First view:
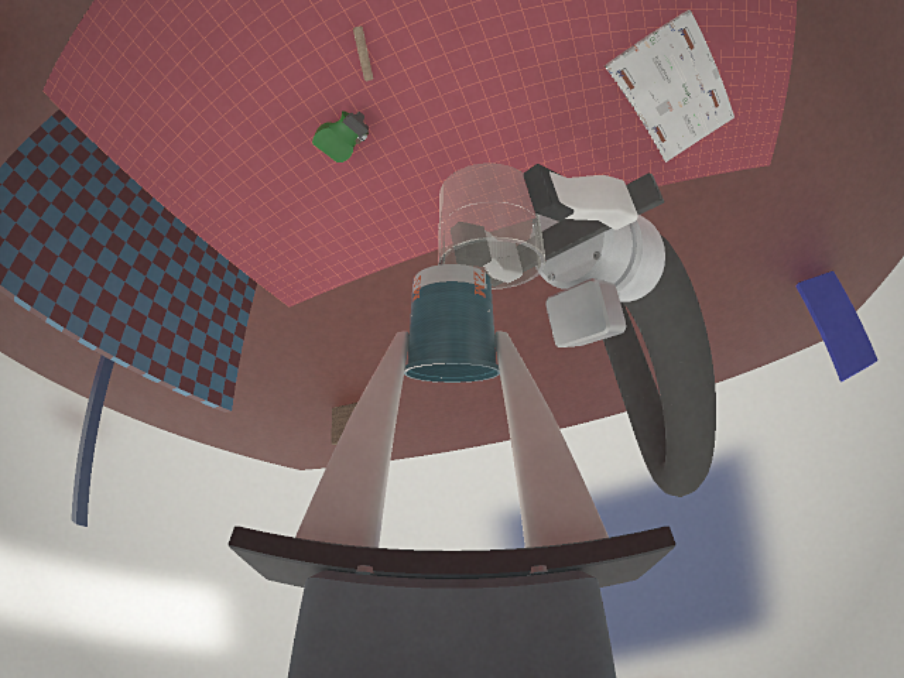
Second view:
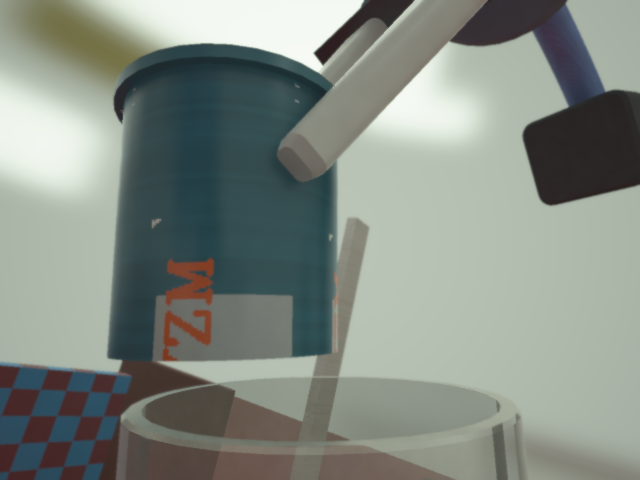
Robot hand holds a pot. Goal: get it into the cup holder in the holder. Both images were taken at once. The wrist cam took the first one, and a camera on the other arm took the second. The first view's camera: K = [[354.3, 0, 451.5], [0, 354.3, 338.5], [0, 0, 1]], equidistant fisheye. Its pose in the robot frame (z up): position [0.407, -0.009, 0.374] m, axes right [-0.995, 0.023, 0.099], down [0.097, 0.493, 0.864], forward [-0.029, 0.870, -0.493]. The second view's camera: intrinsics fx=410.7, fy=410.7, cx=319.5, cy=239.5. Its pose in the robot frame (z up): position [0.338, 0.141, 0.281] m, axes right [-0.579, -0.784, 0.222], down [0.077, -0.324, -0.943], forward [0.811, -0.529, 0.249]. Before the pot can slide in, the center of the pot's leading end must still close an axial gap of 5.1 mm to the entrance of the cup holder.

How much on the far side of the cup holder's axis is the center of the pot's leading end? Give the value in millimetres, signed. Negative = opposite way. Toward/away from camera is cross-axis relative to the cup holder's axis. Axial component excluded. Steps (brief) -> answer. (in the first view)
The first view: leading end at (452, 282), cup holder at (492, 267)
The second view: leading end at (228, 352), cup holder at (321, 396)
Let g be the gap along the axis, d the offset away from the first view's camera, and s the offset to the right in the first view
s ≈ -17.6 mm
In the first view it looks 5.9 mm out along the axis: 0.88 g + 0.48 d + 0.03 s = 5.9
In the second view it looks -14.4 mm across the axis (right is positive): -0.78 d + 0.63 s = -14.4
Solving: g = 5.0 mm, d = 4.2 mm
Final answer: 4.2
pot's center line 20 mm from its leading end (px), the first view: (452, 326)
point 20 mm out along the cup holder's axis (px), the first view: (494, 310)
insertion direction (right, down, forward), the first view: [0.00, -0.96, 0.29]
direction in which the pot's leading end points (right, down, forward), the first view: [0.00, -0.96, 0.29]
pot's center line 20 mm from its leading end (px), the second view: (232, 228)
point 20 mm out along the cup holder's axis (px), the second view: (319, 244)
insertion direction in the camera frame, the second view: [0.01, 0.98, -0.21]
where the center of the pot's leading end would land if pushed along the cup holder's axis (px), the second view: (227, 386)
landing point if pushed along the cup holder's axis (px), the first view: (452, 272)
